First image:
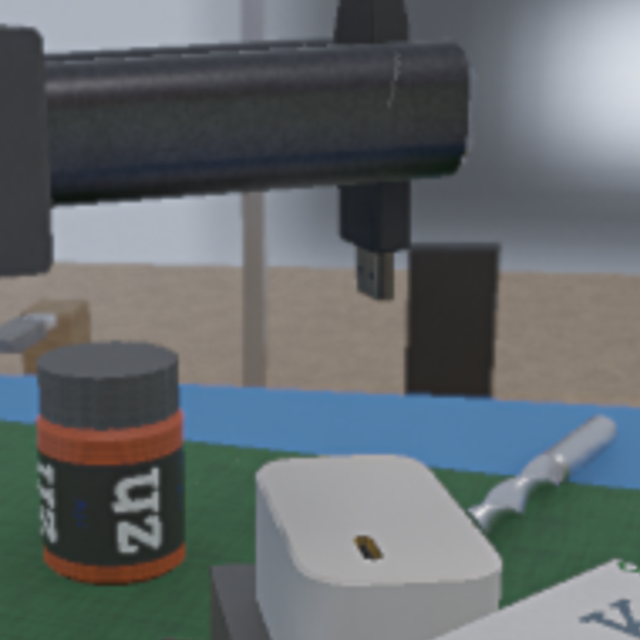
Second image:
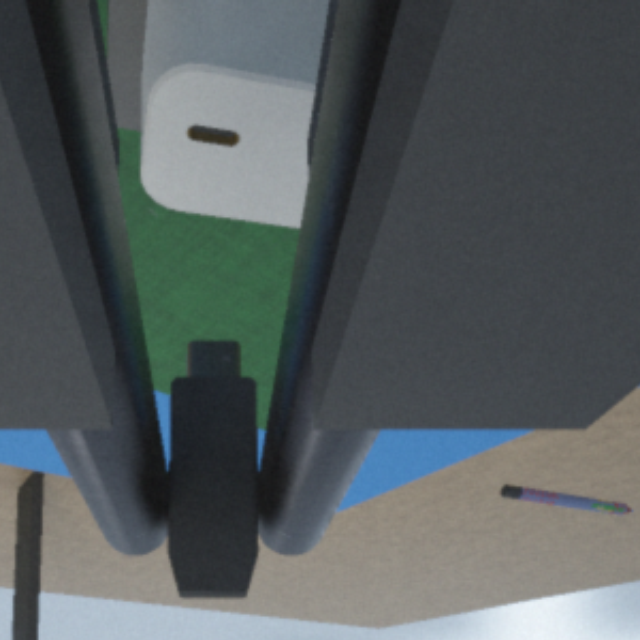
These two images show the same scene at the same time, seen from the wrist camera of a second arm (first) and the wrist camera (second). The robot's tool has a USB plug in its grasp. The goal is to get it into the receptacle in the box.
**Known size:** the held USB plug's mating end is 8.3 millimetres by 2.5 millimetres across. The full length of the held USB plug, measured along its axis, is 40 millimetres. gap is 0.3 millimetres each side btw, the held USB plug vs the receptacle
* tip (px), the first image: [374, 295]
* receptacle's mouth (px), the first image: [368, 547]
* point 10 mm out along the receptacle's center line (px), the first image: [369, 482]
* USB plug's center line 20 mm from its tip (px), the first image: [372, 144]
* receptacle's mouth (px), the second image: [213, 136]
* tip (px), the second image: [213, 344]
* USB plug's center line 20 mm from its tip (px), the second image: [213, 464]
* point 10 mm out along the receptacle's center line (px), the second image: [213, 191]
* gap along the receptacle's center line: 36.6 mm
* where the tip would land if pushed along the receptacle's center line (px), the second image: [213, 136]
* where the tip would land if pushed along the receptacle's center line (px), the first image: [367, 547]
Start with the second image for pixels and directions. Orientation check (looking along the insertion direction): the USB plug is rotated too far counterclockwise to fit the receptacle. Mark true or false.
True
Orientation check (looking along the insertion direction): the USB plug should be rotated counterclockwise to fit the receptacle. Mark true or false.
False
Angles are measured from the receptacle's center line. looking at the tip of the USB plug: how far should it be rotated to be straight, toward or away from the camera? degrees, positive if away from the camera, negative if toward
-2.7°
